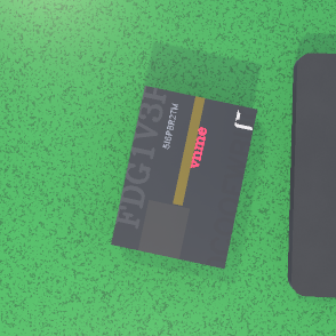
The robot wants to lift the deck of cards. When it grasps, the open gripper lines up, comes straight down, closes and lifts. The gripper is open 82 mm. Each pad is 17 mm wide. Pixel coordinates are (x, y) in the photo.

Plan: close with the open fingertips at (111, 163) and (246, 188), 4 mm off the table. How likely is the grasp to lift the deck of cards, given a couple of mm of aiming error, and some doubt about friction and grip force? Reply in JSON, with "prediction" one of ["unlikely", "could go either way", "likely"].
{"prediction": "likely"}
